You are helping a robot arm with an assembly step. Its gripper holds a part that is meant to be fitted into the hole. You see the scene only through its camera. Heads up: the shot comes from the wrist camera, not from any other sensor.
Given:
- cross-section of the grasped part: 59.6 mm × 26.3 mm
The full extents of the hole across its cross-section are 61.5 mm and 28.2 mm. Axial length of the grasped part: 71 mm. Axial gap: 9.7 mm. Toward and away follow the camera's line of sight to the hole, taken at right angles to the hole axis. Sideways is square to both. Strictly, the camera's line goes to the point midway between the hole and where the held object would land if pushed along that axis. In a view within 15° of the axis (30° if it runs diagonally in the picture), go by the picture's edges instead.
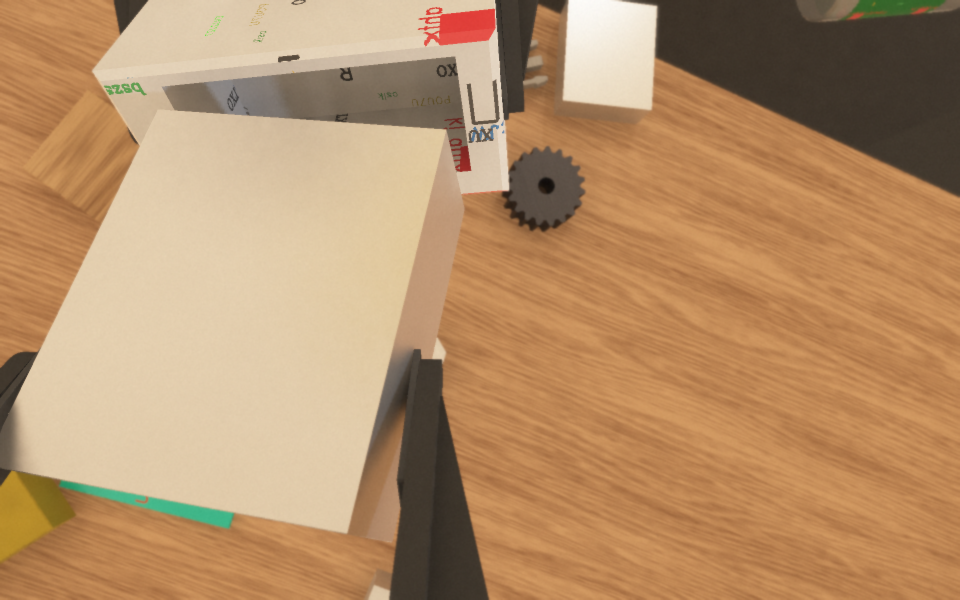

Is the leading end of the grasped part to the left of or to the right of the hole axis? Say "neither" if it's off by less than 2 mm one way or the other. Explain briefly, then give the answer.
Leading end at (320, 161), hole at (326, 131)
Gap along the axis ≈ 9.7 mm
Pushed straight in, it lands at (327, 134)
Its miss has a component of 1.6 px right
Scale that way ≈ 4.74 px/mm
Offset = 1.6 / 4.74 = 0.3 mm
Answer: neither

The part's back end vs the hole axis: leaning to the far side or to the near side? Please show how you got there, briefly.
If it were straight, the part would be seen about 39° from end-on
It's seen about 58° from end-on
Its back end leans 58 - 39 = 19° to the far side, so its leading end points to the near side
Answer: far side

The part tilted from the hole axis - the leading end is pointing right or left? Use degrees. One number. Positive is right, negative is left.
+3

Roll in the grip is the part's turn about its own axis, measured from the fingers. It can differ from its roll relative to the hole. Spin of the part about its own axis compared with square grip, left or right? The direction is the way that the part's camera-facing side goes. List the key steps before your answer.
Across its leading end, its midline runs from (193, 151) to (456, 172)
Square in the fingers, that would run from (185, 140) to (457, 182)
So it's rolled about 7° left
Answer: left

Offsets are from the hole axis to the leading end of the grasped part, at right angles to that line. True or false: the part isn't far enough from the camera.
False

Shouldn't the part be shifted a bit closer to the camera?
Yes

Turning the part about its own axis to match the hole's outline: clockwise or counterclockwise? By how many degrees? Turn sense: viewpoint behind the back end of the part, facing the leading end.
1 degree counterclockwise

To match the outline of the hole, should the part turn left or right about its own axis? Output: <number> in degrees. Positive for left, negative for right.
+1

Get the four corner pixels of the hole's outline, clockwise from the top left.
(161, 86), (455, 56), (471, 170), (220, 193)

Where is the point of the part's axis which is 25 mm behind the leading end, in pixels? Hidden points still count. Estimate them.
(284, 265)

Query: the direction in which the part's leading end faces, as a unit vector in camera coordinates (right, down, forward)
[0.17, -0.91, 0.39]

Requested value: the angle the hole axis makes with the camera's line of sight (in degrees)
36
